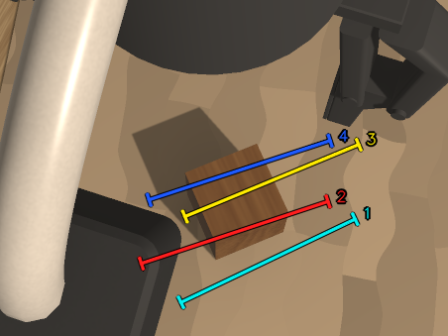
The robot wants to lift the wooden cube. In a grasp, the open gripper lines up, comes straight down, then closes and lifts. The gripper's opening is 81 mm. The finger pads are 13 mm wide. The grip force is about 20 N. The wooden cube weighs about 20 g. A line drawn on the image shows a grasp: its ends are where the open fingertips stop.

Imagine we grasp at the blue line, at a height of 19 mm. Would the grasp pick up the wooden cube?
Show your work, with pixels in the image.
Open fingertips: (149, 199) and (330, 140)
Way in: clear.
The fingers overlap it by 13 mm from their tips.
Width at the pads: 31 mm
Once gripped, the pads press on it head-on.
Weight: about 20 g
Center of mass: (235, 203), 13 mm horizontally from the middle of where it's gripped
The pads can hold that.
Answer: Yes
